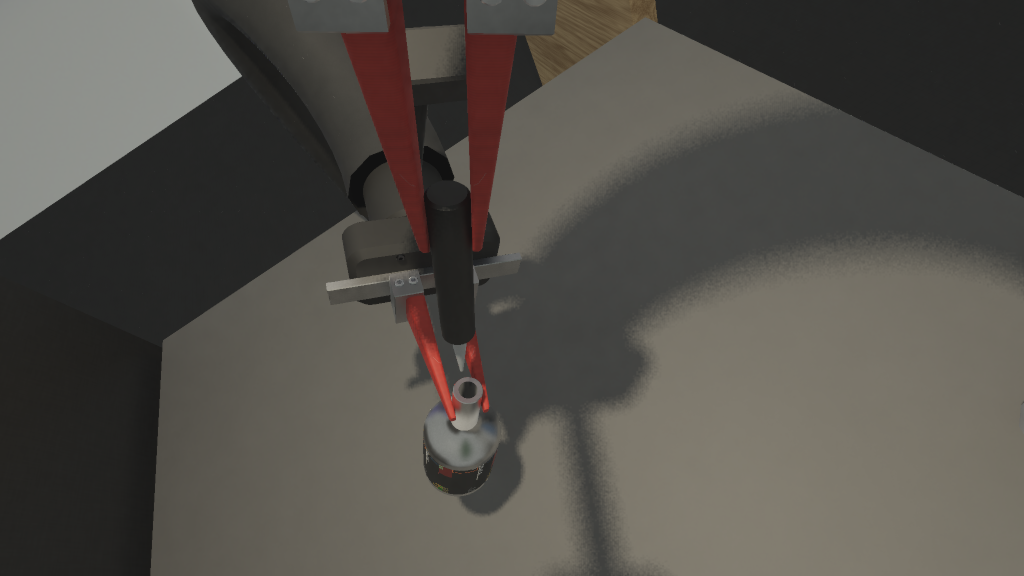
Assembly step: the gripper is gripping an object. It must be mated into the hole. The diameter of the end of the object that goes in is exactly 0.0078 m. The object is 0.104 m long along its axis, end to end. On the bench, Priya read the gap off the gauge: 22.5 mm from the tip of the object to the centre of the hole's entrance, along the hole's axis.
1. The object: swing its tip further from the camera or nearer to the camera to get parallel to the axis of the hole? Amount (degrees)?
Nearer, 1°

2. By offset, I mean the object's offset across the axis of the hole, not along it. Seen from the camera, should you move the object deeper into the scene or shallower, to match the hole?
Deeper

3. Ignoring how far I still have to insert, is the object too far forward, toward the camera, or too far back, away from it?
It's too far forward.

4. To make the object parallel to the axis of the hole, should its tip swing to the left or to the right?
Left

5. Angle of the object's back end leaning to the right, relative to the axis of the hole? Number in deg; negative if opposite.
-6

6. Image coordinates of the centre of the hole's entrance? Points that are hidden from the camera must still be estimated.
x=468, y=389

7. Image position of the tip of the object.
x=461, y=370

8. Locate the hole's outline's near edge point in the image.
x=467, y=398

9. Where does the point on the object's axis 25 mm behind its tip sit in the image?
x=459, y=340

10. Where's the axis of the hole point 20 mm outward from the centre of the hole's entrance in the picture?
x=470, y=369

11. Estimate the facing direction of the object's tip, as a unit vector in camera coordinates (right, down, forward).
[-0.04, 0.64, 0.77]

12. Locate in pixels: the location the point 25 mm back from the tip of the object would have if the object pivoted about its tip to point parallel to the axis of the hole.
x=464, y=340

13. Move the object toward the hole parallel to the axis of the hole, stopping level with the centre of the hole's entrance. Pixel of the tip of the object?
x=459, y=392
